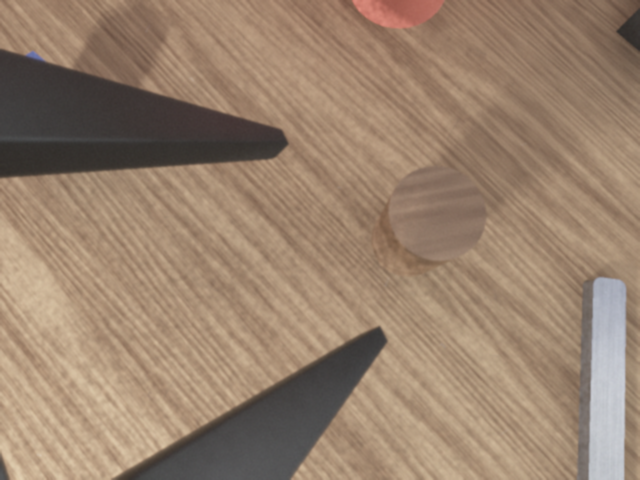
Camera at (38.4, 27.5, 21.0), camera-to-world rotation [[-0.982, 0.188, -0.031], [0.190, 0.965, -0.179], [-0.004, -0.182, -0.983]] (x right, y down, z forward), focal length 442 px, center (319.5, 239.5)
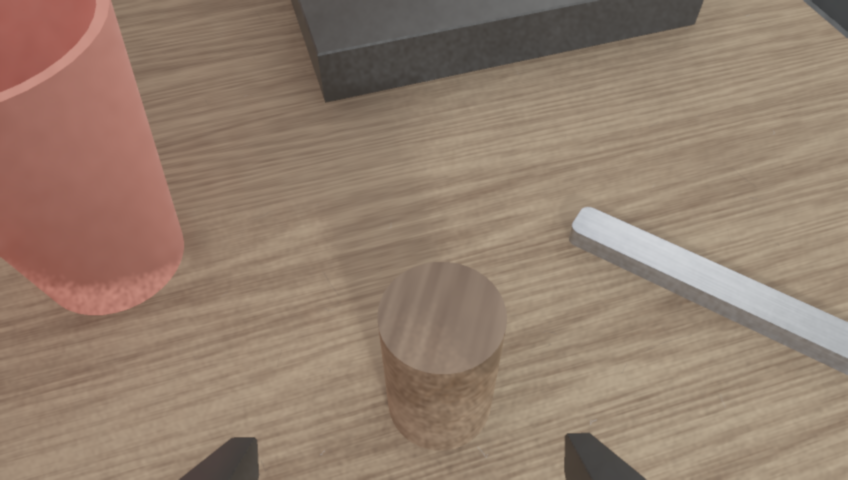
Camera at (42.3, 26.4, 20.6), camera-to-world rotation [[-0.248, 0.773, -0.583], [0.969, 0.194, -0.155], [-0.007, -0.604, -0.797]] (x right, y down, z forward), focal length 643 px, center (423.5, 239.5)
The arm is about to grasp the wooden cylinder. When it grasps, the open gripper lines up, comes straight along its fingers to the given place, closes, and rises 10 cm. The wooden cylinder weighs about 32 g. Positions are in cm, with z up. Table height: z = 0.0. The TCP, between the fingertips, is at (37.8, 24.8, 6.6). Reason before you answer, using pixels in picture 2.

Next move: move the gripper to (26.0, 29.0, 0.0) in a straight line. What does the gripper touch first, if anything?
Path of the gripper's tip: (411, 455) to (592, 247)
Height above the table: 6.6 cm to 0.0 cm
After 4.9 cm, a finger hits the wooden cylinder at (380, 341).
Answer: The wooden cylinder
